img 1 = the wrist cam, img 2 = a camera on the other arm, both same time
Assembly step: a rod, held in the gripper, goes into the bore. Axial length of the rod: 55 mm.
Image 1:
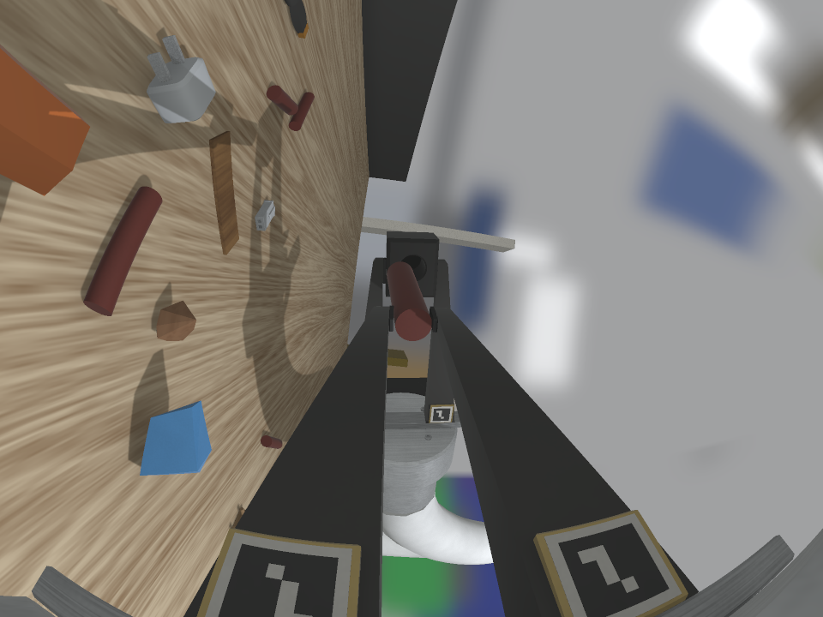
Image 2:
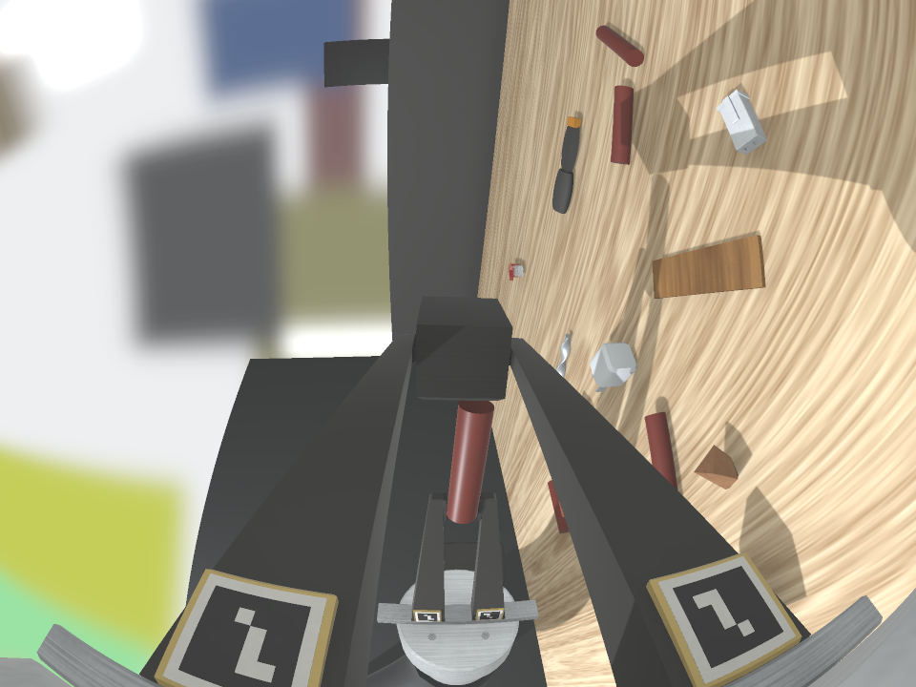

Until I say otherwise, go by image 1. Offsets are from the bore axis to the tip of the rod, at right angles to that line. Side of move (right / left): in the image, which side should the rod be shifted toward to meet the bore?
Right
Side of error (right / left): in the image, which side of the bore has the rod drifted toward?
Left
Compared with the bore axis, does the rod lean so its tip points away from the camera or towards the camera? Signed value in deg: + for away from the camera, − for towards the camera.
-4
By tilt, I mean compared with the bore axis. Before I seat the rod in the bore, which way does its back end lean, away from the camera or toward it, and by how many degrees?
Away from the camera, by 4 degrees.
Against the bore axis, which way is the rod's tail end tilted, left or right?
Right
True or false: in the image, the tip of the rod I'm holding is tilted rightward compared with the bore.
False
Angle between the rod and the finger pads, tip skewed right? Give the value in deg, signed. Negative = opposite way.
-5
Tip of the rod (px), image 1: (399, 274)
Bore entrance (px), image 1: (412, 268)
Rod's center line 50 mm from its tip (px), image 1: (412, 318)
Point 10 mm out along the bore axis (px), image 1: (414, 273)
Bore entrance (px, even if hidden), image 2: (458, 378)
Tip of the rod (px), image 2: (476, 405)
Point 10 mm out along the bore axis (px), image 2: (457, 402)
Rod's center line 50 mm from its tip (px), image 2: (462, 504)
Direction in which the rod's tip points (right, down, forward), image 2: [0.09, -0.95, -0.30]
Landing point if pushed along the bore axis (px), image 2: (478, 380)
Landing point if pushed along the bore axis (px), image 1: (399, 268)
